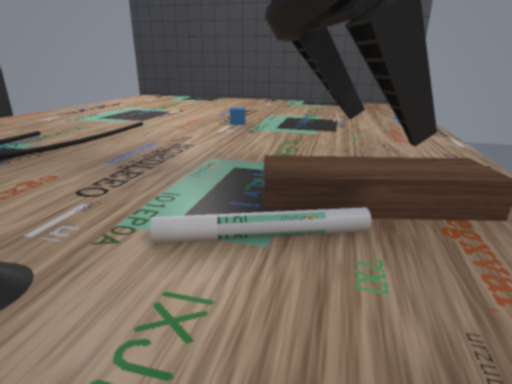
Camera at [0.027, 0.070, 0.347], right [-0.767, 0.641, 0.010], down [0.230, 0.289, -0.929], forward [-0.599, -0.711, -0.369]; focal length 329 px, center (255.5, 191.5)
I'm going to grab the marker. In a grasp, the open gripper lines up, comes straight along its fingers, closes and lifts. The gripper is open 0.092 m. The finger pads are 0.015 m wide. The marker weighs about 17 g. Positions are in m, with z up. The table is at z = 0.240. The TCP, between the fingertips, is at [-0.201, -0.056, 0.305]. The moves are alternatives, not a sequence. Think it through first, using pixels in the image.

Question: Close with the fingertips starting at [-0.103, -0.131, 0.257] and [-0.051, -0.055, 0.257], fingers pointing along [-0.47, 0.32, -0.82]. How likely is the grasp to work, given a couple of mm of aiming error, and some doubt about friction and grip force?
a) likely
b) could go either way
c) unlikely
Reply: Open fingertips: [217, 186] and [215, 249]
Their height above the table: 0.017 m
Way in: clear.
The fingers overlap it by 0.004 m from their tips.
They meet a corner or a slope.
That's too steep for friction to hold.
Answer: c

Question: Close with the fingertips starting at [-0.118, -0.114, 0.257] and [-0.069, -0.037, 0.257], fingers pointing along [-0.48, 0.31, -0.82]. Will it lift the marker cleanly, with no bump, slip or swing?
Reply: Open fingertips: [246, 188] and [264, 252]
Their height above the table: 0.017 m
Way in: clear.
The fingers overlap it by 0.004 m from their tips.
They meet a corner or a slope.
That's too steep for friction to hold.
Answer: No

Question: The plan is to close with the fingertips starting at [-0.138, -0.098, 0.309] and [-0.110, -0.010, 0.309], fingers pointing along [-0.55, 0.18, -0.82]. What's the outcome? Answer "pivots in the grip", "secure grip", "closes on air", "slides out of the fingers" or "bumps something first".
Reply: Open fingertips: [283, 119] and [370, 150]
Their height above the table: 0.069 m
Way in: clear.
Between the pads: nothing. They close 0.059 m short of it.
Answer: closes on air

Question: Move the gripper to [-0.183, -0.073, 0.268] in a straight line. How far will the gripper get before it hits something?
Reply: Path of the gripper's tip: [384, 124] to [344, 171]
Height above the table: 0.065 m to 0.028 m
Nothing is in the way.
Answer: All the way

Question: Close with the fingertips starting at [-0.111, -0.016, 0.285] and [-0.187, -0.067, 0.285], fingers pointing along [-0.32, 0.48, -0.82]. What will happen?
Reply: Open fingertips: [354, 193] and [357, 150]
Their height above the table: 0.045 m
Way in: clear.
Between the pads: nothing. They close 0.044 m to the side of it.
Answer: The fingers miss it, and close on air.

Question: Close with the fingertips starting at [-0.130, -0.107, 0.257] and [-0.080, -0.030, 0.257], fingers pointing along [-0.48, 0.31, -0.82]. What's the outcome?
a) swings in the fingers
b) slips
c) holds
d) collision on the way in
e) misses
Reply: Open fingertips: [264, 187] and [289, 250]
Their height above the table: 0.017 m
Way in: a finger hits the wooden block at [264, 170].
Answer: d

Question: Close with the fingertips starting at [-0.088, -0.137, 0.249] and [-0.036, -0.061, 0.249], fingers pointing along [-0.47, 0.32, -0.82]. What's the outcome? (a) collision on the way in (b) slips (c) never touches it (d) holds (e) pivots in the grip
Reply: Open fingertips: [196, 197] and [184, 267]
Their height above the table: 0.009 m
Way in: clear.
The fingers overlap it by 0.013 m from their tips.
Width at the pads: 0.015 m
Once gripped, the pads press on it head-on.
Weight: about 17 g
Center of mass: [263, 224]
The pads can hold that.
Answer: d

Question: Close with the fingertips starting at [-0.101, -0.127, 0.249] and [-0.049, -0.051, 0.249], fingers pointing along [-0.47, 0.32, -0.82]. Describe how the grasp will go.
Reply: Open fingertips: [218, 197] and [217, 266]
Their height above the table: 0.009 m
Way in: clear.
The fingers overlap it by 0.013 m from their tips.
Width at the pads: 0.016 m
Once gripped, the pads press on it head-on.
Weight: about 17 g
Center of mass: [263, 224]
The pads can hold that.
Answer: It's held firmly, and lifts cleanly.
